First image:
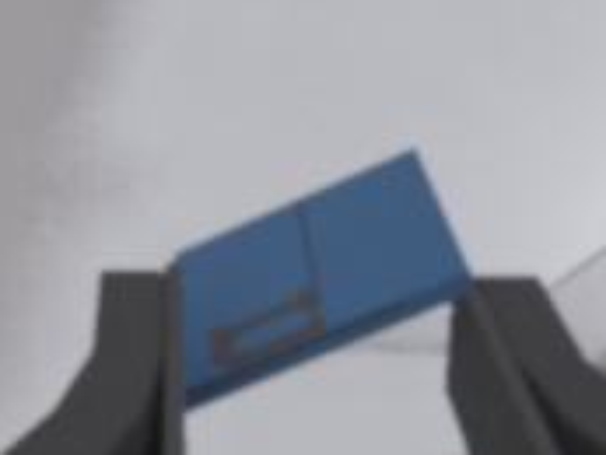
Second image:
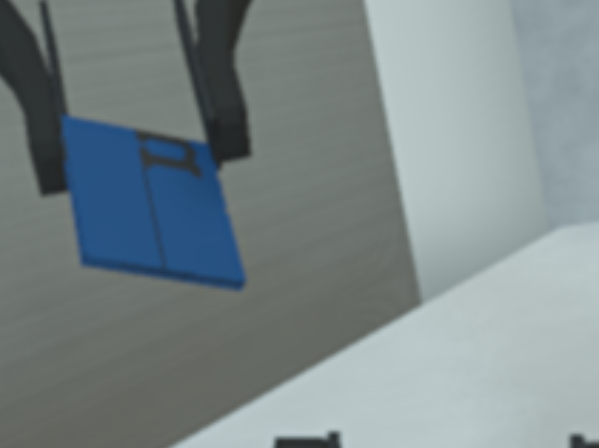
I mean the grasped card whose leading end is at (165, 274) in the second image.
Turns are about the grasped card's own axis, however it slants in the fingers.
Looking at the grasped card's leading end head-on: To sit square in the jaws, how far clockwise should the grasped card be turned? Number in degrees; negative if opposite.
-26
